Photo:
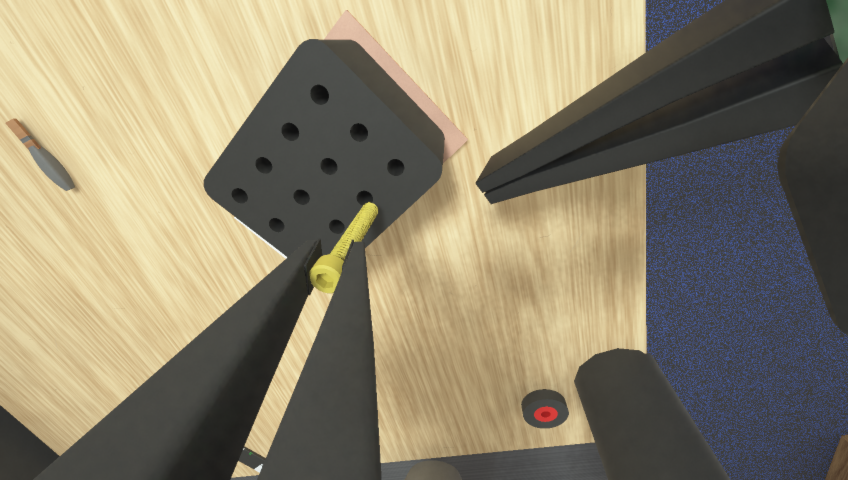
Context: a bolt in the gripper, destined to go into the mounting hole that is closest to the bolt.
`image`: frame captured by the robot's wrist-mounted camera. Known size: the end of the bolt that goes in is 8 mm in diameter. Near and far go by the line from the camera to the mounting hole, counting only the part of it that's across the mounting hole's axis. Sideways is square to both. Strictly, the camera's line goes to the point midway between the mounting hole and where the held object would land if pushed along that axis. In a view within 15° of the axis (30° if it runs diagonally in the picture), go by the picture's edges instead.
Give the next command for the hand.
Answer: Tilt the bolt's tail end 3° right and 5° toward the camera, pivoting on its leading end. Shift the bolt 0.49 cm left and 0.08 cm toward the camera. Then slide it straight in.
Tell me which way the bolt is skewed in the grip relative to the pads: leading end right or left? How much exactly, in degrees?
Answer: 9° right
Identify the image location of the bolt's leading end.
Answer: (370, 209)
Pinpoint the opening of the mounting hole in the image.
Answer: (364, 198)
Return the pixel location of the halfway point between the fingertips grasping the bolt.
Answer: (337, 252)
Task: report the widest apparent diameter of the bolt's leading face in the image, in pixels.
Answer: 16
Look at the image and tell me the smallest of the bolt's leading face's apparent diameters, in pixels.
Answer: 13
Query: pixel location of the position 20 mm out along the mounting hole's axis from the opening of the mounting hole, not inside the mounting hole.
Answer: (355, 215)
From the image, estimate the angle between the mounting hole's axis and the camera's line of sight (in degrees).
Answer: 25
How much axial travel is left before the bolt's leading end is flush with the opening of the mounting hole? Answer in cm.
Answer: 0.62 cm
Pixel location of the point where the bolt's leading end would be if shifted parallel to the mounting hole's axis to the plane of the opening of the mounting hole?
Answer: (373, 204)
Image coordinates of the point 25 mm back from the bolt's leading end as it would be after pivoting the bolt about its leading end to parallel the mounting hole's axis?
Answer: (359, 233)
